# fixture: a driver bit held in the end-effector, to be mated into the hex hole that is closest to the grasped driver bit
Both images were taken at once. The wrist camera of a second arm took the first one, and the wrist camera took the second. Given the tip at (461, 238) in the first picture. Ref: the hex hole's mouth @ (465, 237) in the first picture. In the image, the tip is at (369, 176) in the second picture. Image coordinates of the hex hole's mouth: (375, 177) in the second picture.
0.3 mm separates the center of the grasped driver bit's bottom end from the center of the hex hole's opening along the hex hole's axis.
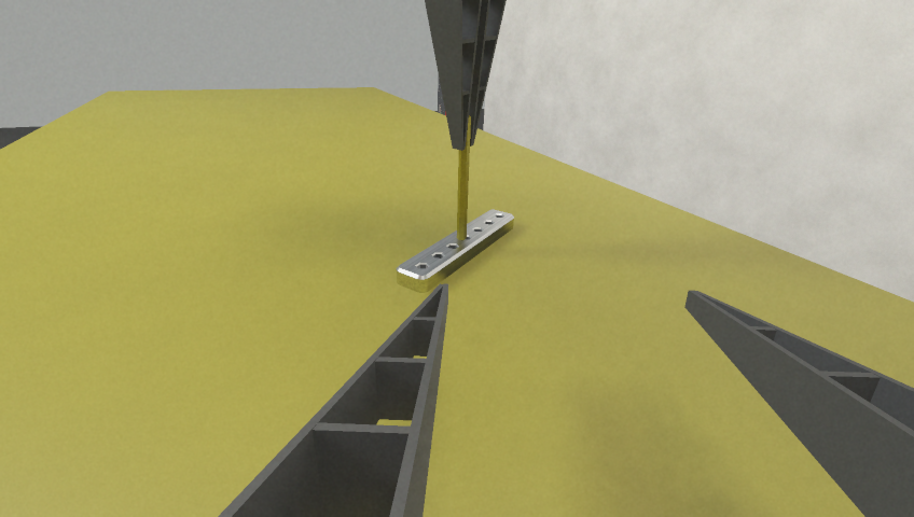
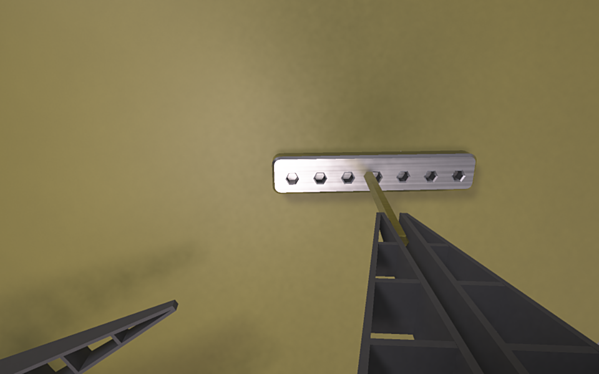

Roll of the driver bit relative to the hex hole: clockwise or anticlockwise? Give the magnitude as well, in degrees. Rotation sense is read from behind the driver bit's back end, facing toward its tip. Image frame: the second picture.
Clockwise, 1.1 degrees
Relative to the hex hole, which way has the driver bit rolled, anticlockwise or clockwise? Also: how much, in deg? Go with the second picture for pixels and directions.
Clockwise, 1.1 degrees
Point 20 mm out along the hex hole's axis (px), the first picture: (467, 205)
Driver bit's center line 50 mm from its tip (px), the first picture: (464, 155)
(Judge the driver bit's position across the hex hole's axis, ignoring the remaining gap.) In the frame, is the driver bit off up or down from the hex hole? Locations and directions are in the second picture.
up
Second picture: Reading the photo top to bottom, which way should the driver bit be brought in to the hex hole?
Toward the bottom
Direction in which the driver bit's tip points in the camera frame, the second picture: [0.04, -0.34, 0.94]
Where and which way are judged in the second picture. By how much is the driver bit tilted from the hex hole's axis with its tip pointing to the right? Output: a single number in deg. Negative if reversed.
4.1
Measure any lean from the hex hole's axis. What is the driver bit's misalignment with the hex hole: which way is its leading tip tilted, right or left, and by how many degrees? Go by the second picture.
Right, 4.1 degrees
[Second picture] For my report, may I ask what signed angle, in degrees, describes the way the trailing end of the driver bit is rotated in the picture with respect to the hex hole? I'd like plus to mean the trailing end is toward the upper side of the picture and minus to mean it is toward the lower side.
-1.8°
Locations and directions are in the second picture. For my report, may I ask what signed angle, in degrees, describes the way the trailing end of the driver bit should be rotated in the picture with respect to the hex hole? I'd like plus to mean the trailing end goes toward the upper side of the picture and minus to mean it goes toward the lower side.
+1.8°
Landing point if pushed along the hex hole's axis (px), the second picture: (368, 175)
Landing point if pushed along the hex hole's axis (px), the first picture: (461, 239)
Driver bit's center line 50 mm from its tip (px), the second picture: (388, 216)
